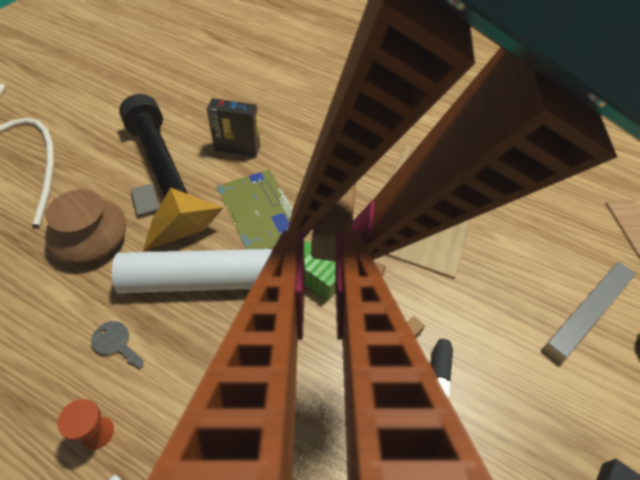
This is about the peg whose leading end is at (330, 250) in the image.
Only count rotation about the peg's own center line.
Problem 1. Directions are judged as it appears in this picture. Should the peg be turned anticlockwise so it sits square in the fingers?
no
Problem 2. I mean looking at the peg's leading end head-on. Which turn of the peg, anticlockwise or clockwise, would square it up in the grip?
clockwise
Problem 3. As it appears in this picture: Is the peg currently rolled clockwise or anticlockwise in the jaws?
anticlockwise
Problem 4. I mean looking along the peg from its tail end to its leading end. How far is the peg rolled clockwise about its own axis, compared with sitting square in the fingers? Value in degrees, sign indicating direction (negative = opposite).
26
